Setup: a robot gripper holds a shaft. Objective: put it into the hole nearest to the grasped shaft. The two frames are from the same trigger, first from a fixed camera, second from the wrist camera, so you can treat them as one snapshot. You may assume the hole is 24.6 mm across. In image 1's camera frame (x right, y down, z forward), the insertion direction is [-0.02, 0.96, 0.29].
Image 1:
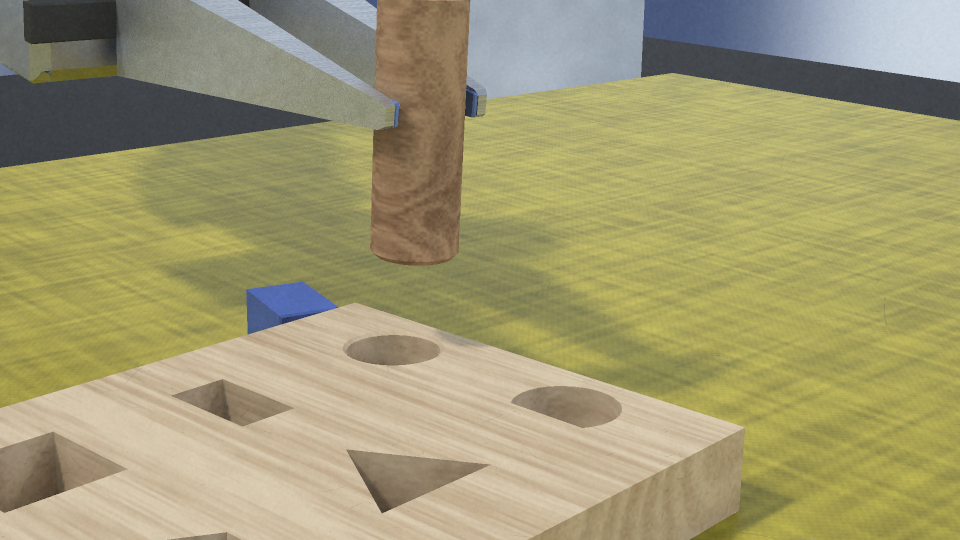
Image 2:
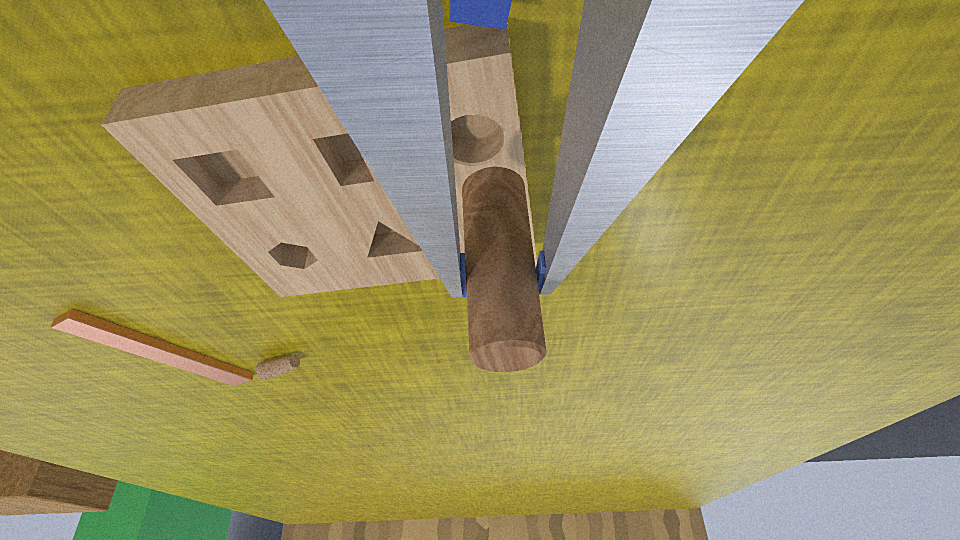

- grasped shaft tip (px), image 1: [414, 254]
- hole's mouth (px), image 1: [393, 347]
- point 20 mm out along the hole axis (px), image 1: [393, 273]
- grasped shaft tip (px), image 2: [493, 186]
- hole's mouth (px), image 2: [472, 141]
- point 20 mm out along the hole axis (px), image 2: [474, 179]
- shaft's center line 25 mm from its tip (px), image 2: [498, 242]
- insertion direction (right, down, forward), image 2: [-0.03, -0.85, 0.53]
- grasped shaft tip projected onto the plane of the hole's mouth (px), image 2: [490, 140]
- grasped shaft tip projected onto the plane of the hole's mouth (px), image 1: [413, 342]
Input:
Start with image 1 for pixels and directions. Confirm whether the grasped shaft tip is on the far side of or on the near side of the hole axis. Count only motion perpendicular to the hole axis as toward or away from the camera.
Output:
far side
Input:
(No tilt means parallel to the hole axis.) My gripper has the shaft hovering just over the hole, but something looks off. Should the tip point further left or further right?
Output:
Further right.
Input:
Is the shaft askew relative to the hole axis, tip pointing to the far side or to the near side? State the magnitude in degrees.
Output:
0 deg
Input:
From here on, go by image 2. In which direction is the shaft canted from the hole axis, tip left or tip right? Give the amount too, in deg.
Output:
1 deg left
